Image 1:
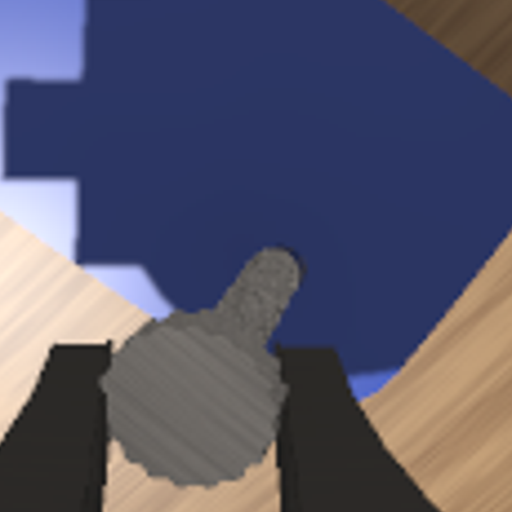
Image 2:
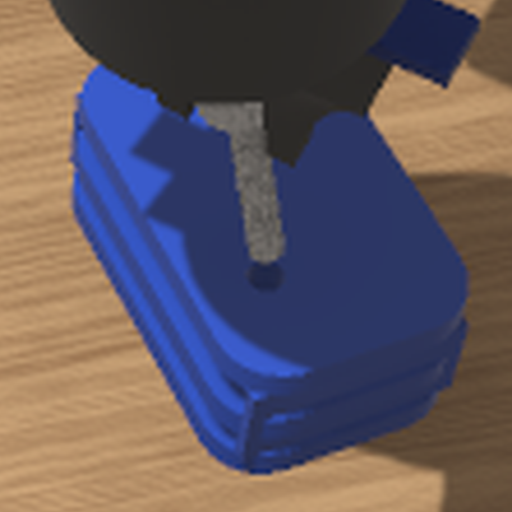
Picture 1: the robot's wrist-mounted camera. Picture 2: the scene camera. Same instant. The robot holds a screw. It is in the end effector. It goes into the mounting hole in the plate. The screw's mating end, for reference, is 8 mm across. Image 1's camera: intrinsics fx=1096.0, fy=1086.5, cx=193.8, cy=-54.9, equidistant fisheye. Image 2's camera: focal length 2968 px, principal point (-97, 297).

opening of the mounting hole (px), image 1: (279, 270)
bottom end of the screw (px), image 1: (273, 272)
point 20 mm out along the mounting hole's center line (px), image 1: (292, 313)
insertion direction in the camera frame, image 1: [-0.01, 0.00, 1.00]
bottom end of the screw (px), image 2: (267, 250)
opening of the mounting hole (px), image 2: (265, 276)
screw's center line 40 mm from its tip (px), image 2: (245, 117)
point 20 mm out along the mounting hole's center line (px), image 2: (277, 220)
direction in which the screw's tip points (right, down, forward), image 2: [0.20, 0.67, 0.71]
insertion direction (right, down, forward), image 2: [-0.02, 0.58, 0.81]
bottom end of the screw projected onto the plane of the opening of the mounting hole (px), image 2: (263, 268)
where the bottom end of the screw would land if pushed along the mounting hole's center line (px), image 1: (270, 260)

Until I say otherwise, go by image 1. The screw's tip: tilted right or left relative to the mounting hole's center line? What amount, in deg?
right, 14°

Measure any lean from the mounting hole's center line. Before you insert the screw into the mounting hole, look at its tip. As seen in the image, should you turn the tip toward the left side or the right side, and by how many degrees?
The left side, 14 degrees

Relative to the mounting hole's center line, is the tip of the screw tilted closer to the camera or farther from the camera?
farther

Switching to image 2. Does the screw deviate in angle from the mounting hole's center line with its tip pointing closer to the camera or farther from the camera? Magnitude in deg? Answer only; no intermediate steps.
closer, 5°

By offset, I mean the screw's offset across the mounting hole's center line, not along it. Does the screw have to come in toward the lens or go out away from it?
in

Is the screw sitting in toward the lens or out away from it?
out
